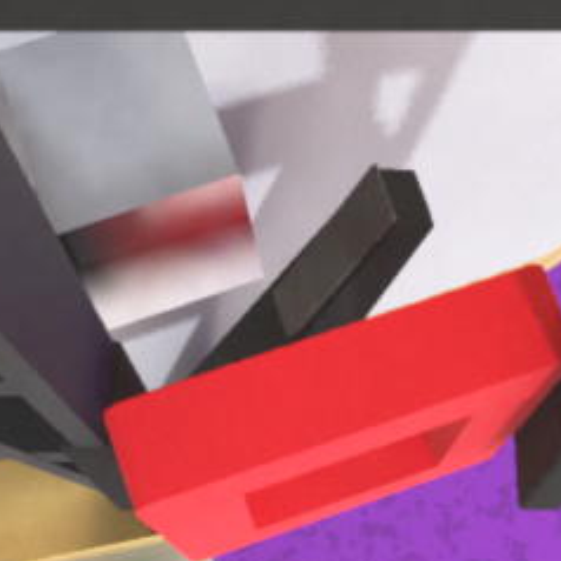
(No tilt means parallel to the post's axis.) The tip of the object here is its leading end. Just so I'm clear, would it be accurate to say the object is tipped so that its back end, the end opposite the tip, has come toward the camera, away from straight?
No
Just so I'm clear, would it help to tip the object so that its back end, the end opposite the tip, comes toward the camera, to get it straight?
Yes
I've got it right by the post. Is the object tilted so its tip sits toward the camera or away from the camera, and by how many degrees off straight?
Tip toward the camera, 7.2°
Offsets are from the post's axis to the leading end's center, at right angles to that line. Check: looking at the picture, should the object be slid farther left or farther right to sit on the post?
Farther left
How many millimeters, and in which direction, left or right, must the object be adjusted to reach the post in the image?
11.3 mm, left
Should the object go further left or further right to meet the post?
left
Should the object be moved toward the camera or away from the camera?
toward the camera
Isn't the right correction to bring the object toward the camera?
Yes
